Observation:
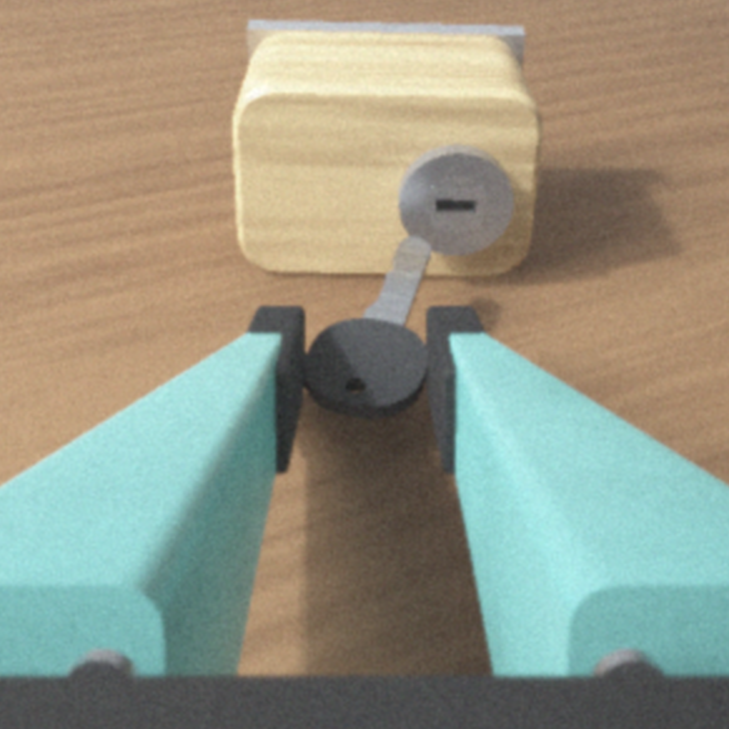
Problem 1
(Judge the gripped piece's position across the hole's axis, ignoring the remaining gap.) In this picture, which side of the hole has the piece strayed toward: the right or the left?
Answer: It has strayed toward the left.
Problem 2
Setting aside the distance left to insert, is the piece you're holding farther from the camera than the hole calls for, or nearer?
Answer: Farther
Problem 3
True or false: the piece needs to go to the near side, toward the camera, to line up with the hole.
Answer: True
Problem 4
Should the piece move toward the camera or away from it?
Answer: toward
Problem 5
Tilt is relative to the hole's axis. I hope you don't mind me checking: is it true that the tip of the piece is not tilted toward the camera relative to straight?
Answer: No
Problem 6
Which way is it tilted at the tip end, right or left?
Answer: right
